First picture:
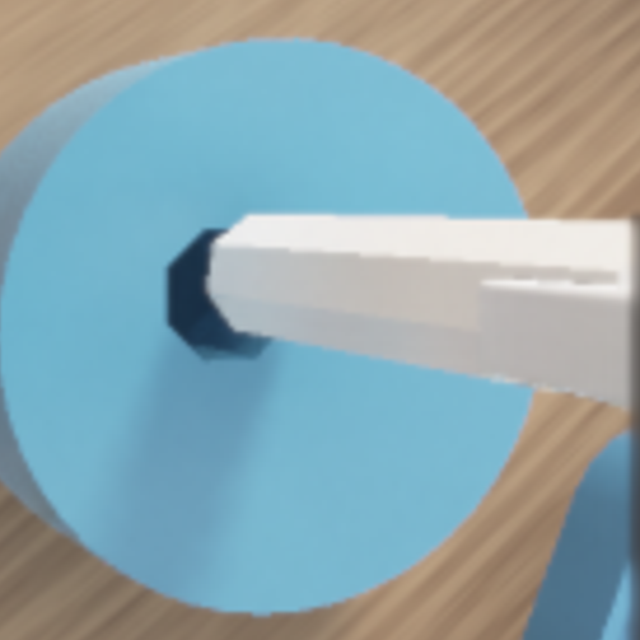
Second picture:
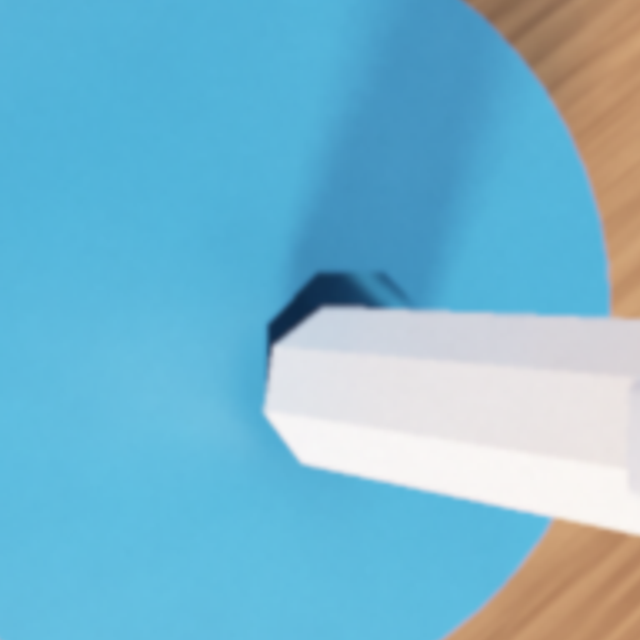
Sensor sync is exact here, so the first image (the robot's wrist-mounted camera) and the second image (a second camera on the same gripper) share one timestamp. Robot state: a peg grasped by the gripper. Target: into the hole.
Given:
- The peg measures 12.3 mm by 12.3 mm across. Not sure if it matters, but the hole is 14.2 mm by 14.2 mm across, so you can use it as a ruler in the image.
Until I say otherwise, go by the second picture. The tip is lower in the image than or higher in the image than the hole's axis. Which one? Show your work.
Tip at (343, 388), hole at (351, 358)
Gap along the axis ≈ 4.3 mm
Pushed straight in, it lands at (324, 386)
Its miss has a component of 30.1 px toward the bottom of the picture
Scale that way ≈ 12.27 px/mm
Offset = 30.1 / 12.27 = 2.5 mm
Answer: Lower
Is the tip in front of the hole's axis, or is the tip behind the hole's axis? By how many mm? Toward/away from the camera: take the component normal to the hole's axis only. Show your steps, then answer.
The second picture: tip at (343, 388), hole at (351, 358)
The first picture: tip at (265, 275), hole at (230, 294)
Let g be the gap along the axis, d the offset away from the second picture's camera, and s the offset downward in the second picture
s ≈ 2.5 mm
In the second picture it looks -0.4 mm out along the axis: 0.36 g + 0.93 d - 0.02 s = -0.4
In the first picture it looks 3.3 mm out along the axis: 0.34 g - 0.94 d - 0.04 s = 3.3
Solving: g = 4.3 mm, d = -2.1 mm
Answer: 2.1 mm in front
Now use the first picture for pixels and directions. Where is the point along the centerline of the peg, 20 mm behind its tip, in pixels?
(342, 283)
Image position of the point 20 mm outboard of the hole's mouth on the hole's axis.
(301, 304)
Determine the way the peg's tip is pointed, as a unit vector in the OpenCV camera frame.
[-0.54, -0.02, 0.84]
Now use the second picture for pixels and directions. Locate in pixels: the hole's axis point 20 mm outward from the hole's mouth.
(451, 367)
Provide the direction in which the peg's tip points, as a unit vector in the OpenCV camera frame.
[-0.54, -0.02, 0.84]
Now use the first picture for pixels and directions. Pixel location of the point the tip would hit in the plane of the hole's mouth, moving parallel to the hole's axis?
(251, 273)
